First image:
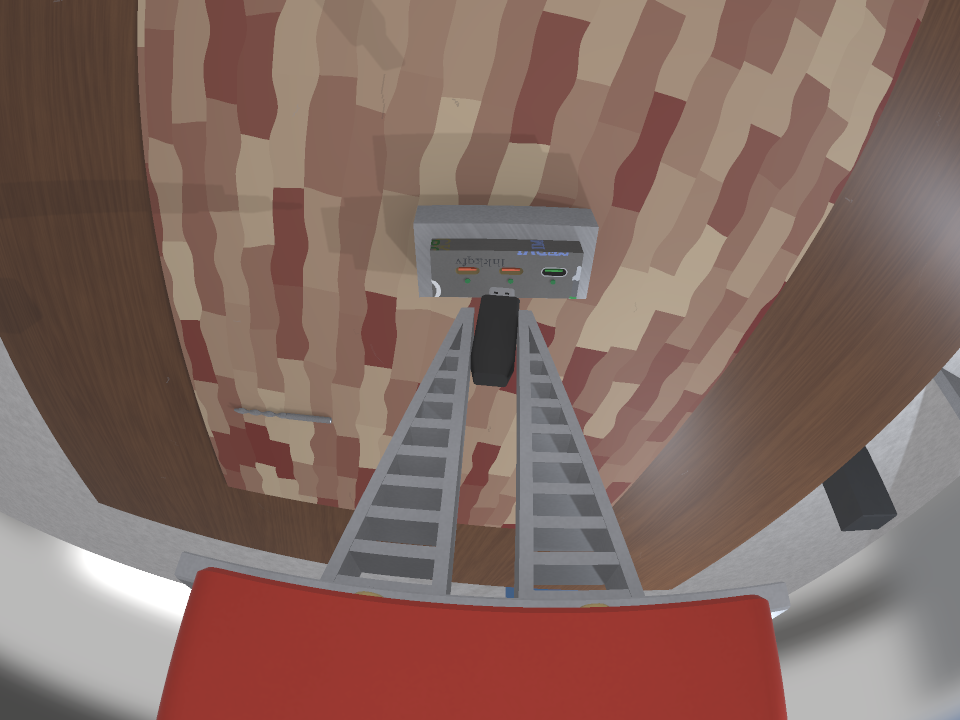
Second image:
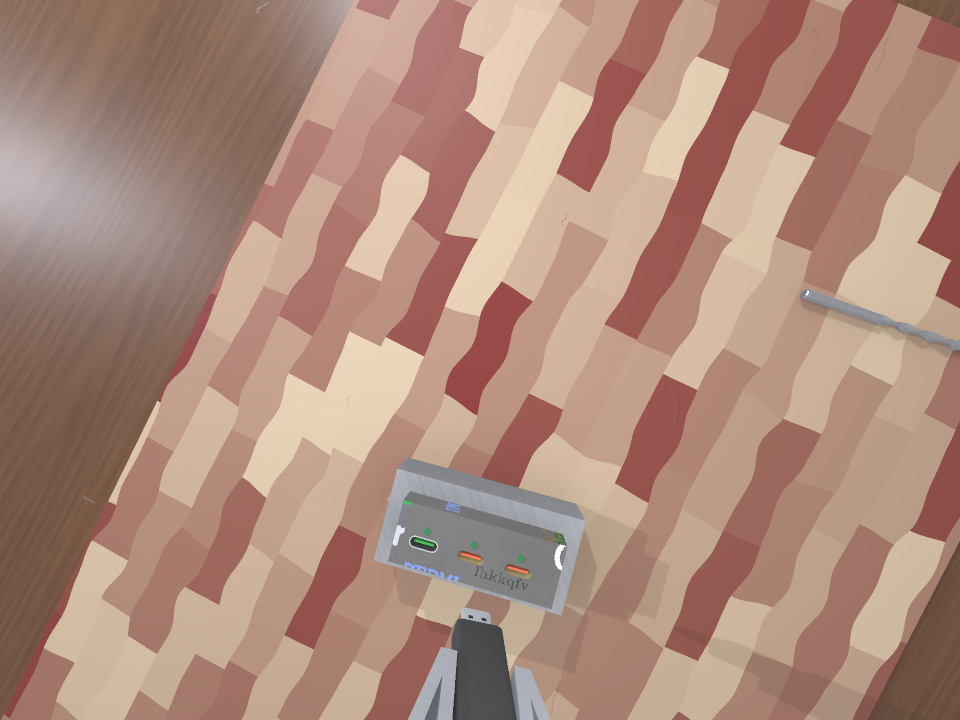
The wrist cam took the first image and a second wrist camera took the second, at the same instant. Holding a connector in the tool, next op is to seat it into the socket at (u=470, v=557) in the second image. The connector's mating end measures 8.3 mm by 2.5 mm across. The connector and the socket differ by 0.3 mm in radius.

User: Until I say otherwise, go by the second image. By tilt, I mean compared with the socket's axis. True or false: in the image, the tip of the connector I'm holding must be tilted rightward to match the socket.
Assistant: True
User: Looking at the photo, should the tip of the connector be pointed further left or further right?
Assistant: It should be pointed further right.
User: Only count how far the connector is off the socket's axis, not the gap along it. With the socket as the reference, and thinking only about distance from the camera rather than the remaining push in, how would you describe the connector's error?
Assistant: Further from the camera than the target
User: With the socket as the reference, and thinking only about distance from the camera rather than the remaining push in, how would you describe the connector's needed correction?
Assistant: Closer to the camera
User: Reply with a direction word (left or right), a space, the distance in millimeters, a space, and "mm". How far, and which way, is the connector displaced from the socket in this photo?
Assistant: right 4 mm
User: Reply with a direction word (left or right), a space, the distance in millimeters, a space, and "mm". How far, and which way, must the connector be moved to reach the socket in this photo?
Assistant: left 4 mm
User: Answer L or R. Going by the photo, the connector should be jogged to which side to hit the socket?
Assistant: L
